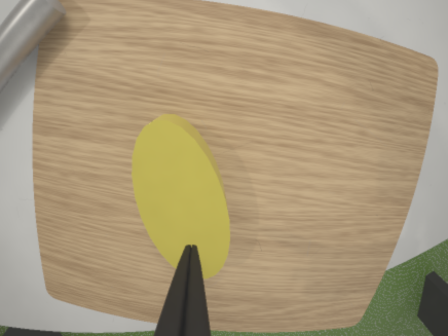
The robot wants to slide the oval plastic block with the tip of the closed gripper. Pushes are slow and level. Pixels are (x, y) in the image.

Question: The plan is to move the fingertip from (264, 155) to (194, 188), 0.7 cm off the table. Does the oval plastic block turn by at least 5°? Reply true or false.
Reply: false
